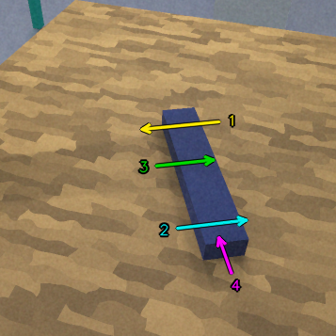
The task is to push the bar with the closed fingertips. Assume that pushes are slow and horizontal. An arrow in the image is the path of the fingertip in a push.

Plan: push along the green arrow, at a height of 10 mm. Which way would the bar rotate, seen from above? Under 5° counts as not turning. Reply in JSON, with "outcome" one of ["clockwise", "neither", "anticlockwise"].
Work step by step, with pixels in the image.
The push goes from (156, 165) to (213, 159).
In the image, it goes mostly right.
The center of mass is at (198, 173).
The push's line passes above the center of mass.
Pushing right, above the center of mass, turns it clockwise.
Answer: {"outcome": "clockwise"}
